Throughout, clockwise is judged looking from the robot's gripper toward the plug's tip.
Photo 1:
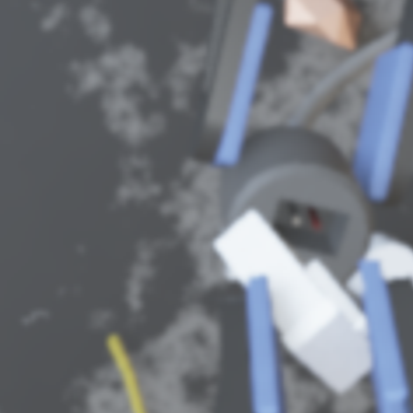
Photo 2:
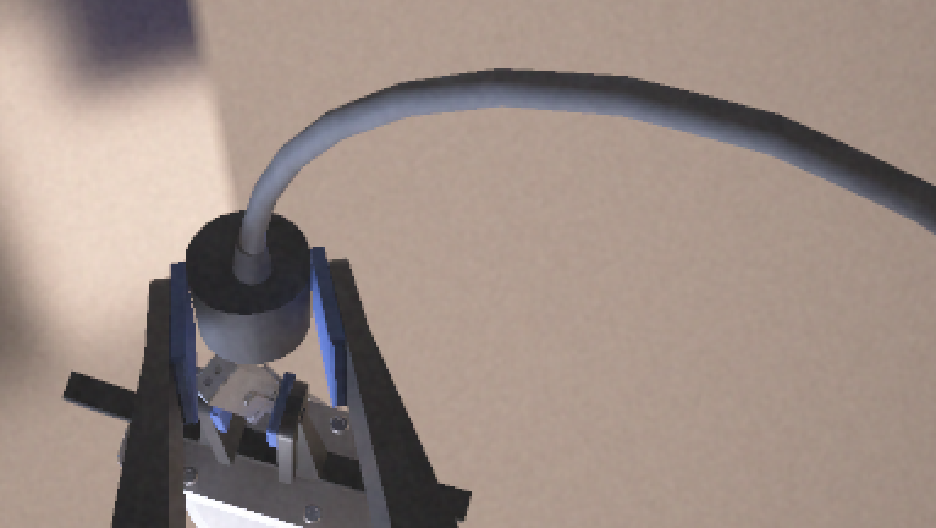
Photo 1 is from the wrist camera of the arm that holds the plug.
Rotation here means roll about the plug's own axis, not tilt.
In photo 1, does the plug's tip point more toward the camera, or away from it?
Away
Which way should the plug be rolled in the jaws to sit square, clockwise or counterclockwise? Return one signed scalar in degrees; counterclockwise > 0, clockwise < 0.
-26
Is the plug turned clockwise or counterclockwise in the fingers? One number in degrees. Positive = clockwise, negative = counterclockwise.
-26
